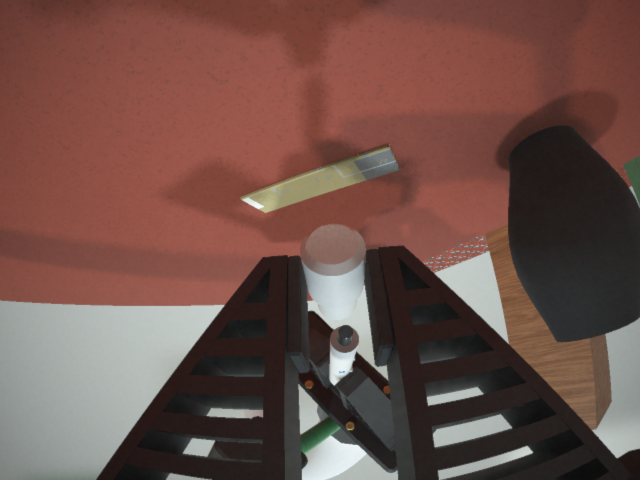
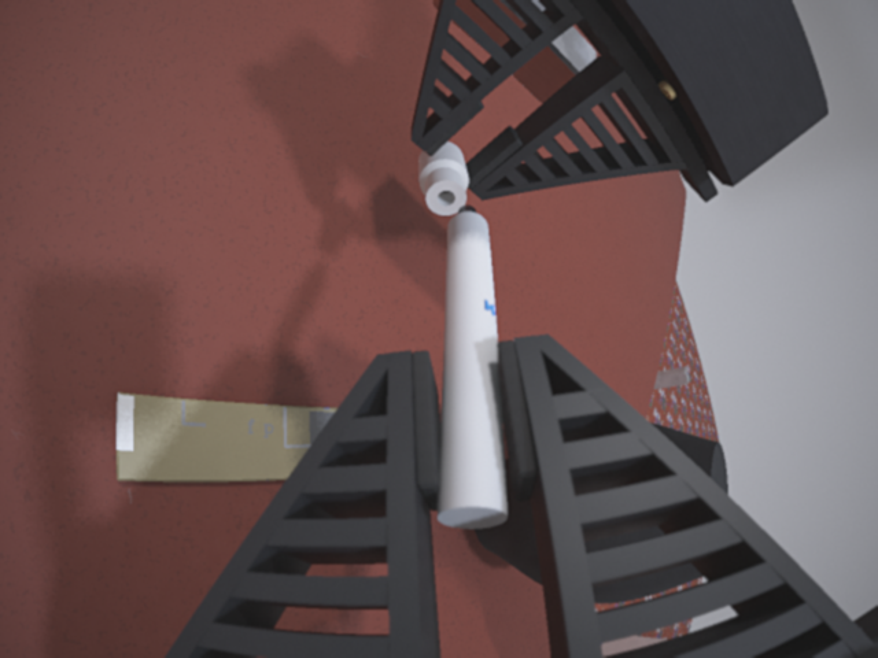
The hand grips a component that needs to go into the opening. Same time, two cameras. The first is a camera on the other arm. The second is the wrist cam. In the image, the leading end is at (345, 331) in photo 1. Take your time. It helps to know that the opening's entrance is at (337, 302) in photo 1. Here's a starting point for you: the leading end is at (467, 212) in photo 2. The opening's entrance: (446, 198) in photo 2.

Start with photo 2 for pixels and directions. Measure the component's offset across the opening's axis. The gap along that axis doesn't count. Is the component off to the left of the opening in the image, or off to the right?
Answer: It's off to the right.
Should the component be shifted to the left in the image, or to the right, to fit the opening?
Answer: It should be shifted to the left.
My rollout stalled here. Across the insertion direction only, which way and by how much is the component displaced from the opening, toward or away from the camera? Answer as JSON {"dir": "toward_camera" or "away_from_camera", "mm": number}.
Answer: {"dir": "toward_camera", "mm": 1}
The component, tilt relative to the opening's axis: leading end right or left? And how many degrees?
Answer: Right, 5°
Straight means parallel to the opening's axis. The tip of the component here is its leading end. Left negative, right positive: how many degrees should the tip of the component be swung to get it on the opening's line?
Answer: -5°
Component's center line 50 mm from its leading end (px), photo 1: (339, 369)
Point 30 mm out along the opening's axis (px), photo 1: (340, 343)
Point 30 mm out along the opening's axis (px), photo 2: (456, 274)
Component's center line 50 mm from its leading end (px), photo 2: (471, 401)
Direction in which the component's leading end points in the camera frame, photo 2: [0.04, -0.72, 0.69]
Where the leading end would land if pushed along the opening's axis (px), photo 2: (463, 191)
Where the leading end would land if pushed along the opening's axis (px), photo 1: (345, 316)
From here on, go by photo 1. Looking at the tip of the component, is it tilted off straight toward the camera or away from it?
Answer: Toward
